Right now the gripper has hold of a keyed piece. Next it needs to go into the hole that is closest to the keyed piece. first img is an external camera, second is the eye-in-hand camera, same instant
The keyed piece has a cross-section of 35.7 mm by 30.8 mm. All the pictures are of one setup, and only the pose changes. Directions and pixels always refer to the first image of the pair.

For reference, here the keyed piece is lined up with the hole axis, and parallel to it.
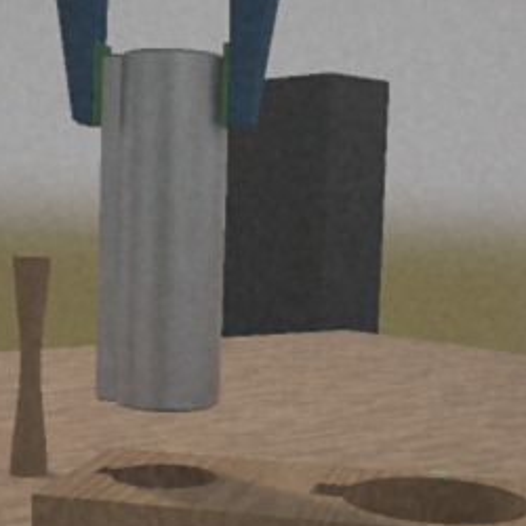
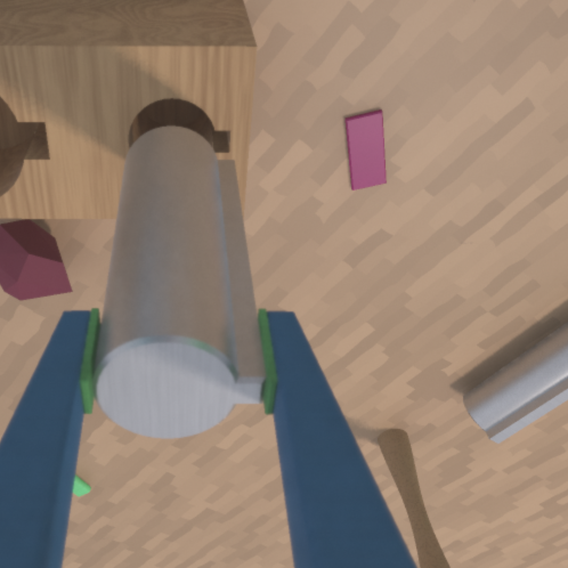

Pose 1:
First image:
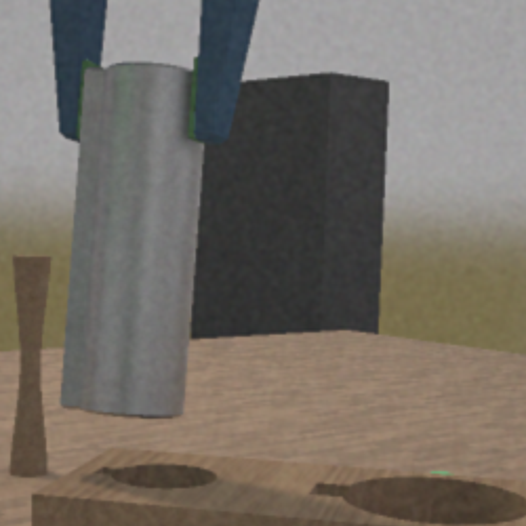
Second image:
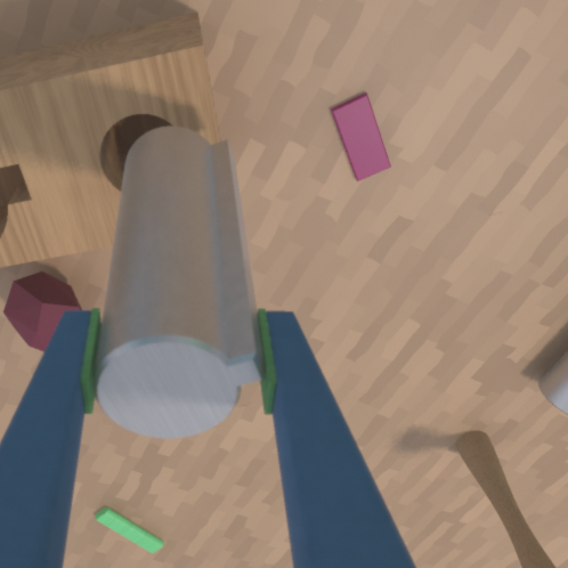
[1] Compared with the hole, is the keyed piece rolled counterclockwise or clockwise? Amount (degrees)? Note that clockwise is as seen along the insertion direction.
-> Counterclockwise, 9 degrees
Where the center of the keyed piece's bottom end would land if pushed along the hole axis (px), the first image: [129, 473]

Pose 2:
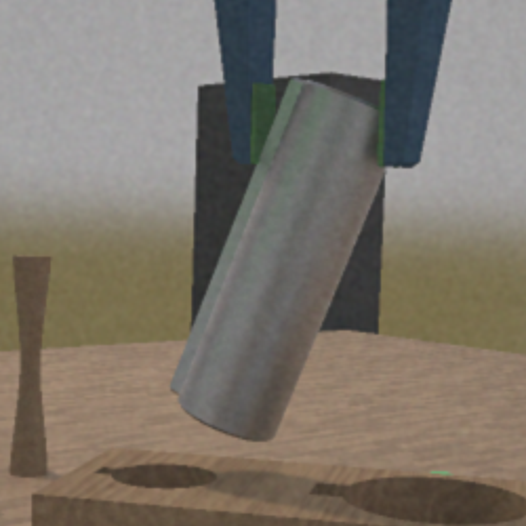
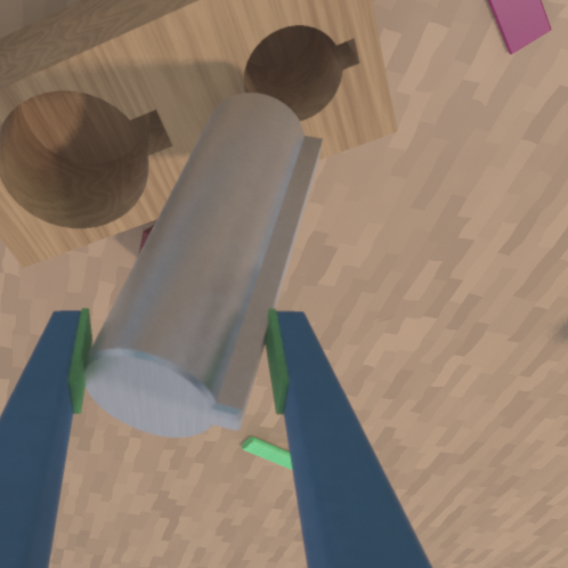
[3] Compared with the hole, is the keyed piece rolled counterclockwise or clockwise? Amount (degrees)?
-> Clockwise, 23 degrees
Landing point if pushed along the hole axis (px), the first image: [223, 475]
